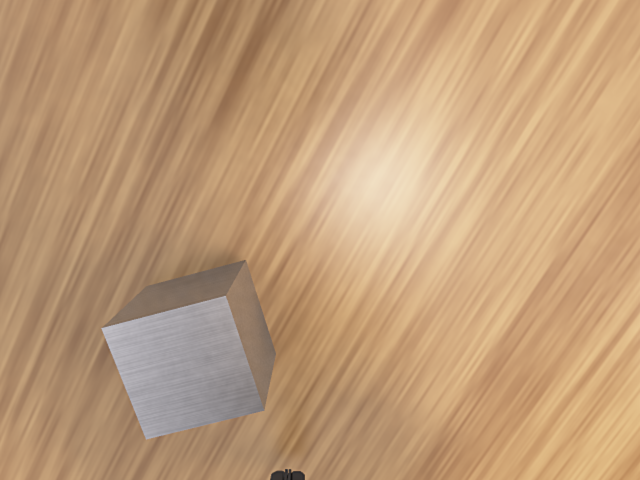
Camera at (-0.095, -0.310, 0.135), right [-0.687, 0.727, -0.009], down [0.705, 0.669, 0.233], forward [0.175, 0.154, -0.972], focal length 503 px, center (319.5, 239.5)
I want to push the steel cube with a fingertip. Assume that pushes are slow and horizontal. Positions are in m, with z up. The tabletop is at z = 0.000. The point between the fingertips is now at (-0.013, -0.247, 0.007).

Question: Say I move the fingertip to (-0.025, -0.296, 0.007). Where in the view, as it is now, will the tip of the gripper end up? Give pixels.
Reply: (188, 345)

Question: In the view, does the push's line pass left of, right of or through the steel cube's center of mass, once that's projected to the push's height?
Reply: Left of it

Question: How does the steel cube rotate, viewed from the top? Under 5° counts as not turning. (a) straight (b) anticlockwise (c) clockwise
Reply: c

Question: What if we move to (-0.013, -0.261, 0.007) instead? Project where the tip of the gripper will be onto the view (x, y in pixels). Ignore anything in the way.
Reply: (253, 449)
